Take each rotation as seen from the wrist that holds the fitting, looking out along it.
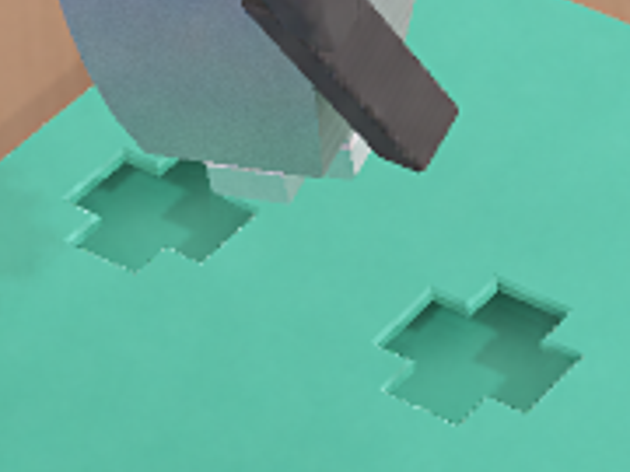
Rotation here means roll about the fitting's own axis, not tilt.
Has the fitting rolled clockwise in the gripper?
no
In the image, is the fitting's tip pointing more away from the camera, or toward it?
away
